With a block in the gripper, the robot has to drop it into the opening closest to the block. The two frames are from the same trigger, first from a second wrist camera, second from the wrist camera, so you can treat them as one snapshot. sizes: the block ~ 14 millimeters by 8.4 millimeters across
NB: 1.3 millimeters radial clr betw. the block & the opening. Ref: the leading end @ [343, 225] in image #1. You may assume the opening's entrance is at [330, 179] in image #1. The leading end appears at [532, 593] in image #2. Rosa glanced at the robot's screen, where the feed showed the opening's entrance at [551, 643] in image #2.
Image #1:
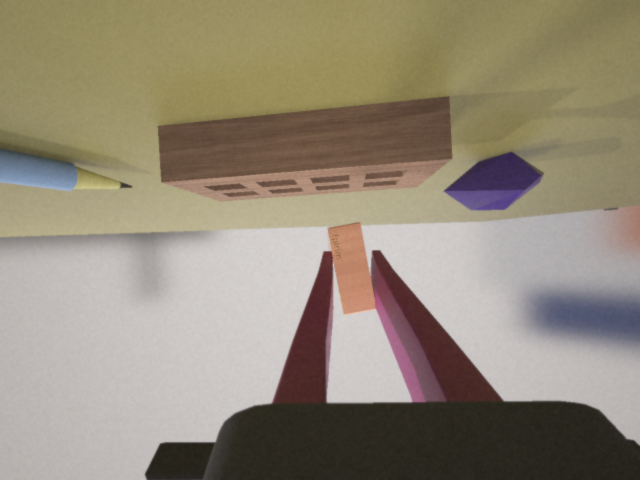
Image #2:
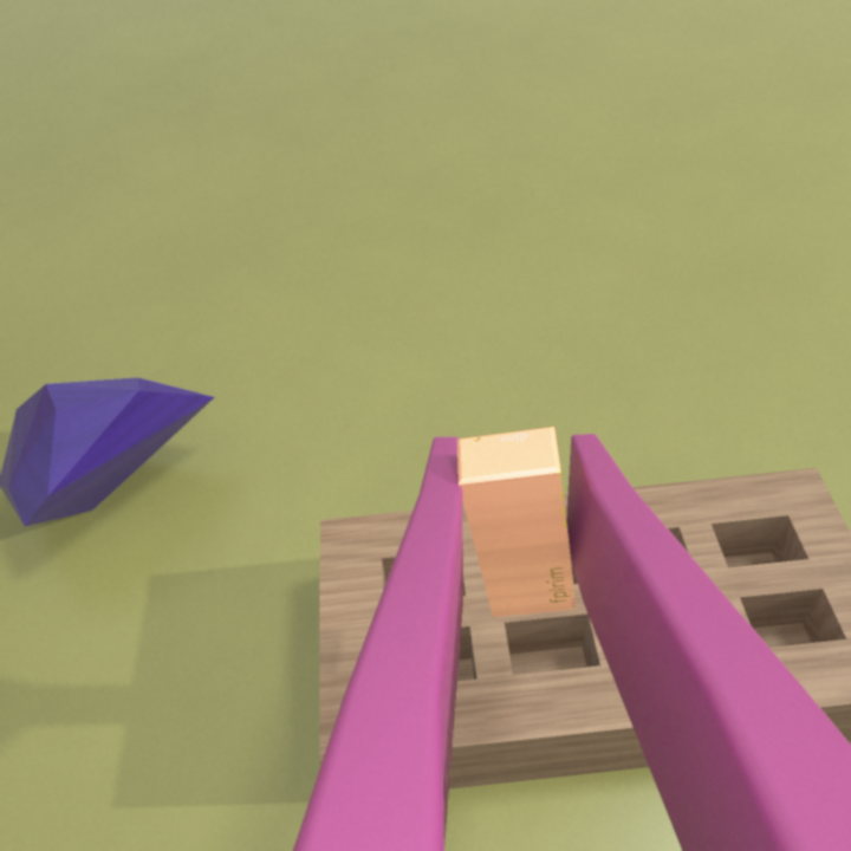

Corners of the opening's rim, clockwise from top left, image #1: [309, 178], [349, 174], [349, 180], [312, 183]
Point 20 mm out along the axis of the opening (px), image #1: [332, 225]
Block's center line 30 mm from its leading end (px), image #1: [355, 293]
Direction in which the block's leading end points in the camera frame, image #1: [-0.19, -0.98, -0.04]
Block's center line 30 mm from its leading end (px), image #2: [512, 486]
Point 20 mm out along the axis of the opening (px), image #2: [557, 590]
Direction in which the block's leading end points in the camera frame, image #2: [0.19, 0.67, 0.72]
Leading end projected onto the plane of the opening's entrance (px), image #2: [528, 646]
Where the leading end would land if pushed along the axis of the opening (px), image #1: [340, 178]
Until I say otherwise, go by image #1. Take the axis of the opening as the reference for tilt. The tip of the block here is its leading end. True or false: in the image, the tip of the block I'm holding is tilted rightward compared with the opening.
False
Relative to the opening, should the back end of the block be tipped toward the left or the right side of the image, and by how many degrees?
Toward the left side, 7 degrees
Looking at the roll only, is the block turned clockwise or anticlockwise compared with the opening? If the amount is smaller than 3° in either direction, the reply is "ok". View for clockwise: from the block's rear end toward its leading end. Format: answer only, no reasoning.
Clockwise
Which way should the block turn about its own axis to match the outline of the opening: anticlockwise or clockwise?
Anticlockwise
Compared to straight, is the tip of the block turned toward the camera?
Yes
